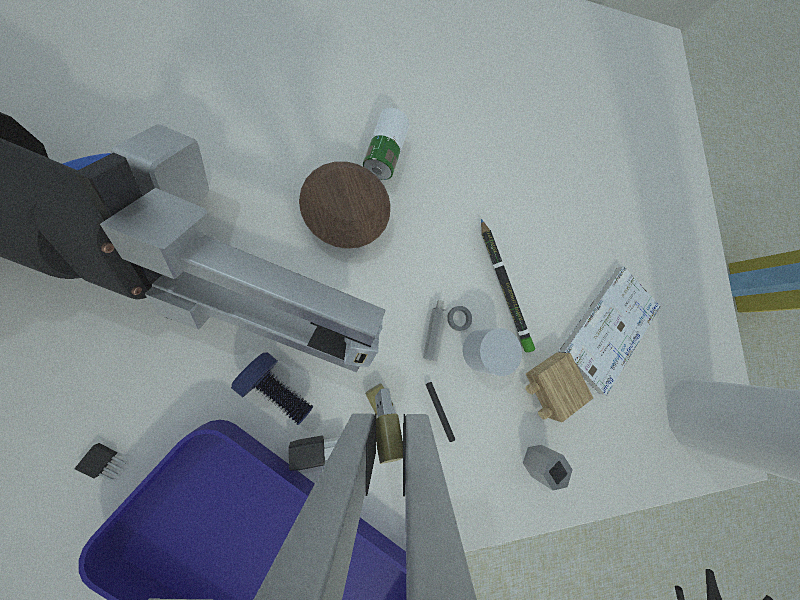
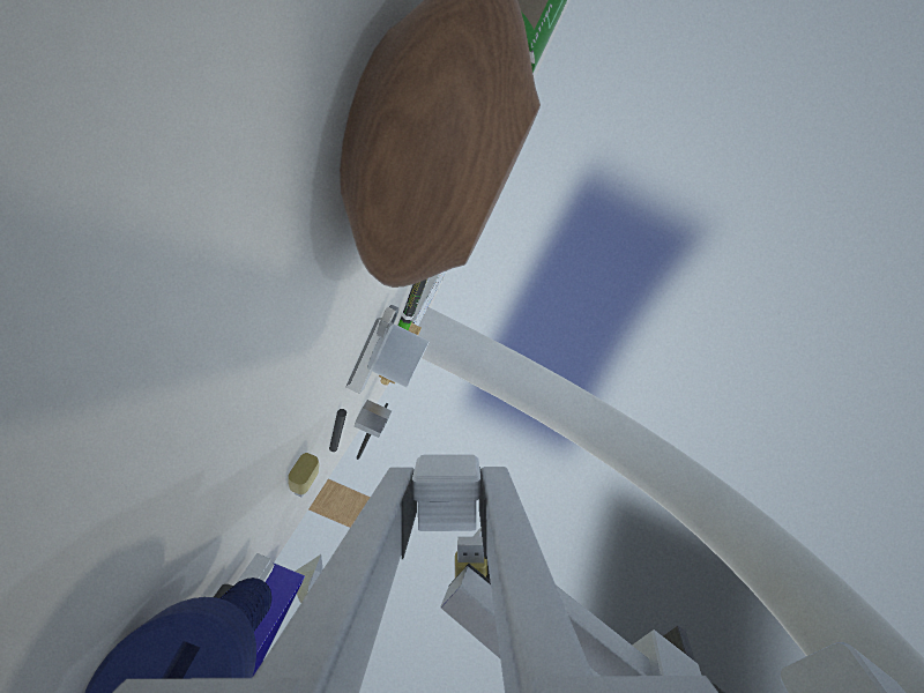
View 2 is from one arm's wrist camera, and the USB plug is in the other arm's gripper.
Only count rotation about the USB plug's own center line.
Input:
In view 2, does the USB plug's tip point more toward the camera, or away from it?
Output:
toward
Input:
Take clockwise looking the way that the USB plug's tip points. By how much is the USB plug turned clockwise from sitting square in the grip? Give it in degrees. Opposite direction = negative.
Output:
17.4
